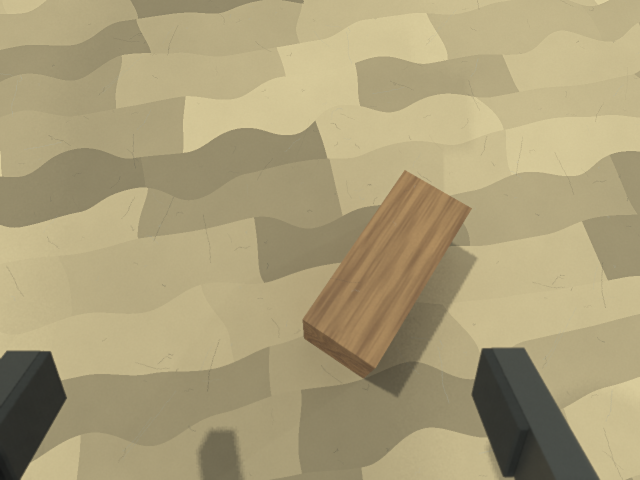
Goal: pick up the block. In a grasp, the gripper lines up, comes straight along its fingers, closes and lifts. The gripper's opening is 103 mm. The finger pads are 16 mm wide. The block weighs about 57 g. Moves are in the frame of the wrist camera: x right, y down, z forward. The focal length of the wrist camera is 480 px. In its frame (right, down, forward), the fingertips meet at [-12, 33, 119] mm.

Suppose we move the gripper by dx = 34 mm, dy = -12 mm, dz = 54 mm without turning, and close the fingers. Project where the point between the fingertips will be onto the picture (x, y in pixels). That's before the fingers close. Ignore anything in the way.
[380, 297]

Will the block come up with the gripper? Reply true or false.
false
